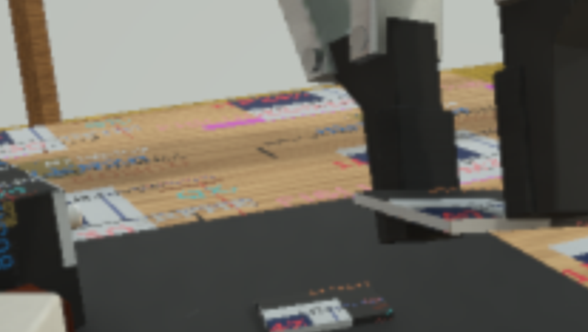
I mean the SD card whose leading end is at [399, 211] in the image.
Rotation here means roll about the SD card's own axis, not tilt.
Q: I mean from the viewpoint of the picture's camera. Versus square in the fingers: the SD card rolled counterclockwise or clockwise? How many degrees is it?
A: clockwise, 18°
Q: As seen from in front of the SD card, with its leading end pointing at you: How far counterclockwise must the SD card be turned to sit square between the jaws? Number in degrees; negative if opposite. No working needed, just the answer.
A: 18
